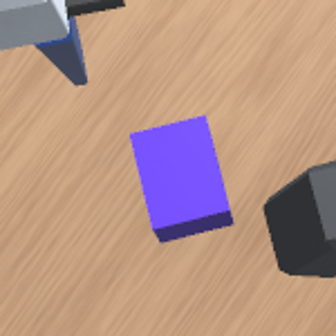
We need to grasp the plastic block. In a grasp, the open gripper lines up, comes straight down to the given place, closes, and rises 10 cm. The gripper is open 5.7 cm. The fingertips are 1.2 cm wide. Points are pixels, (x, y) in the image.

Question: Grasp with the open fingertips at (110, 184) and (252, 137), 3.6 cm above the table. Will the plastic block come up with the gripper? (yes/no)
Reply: no
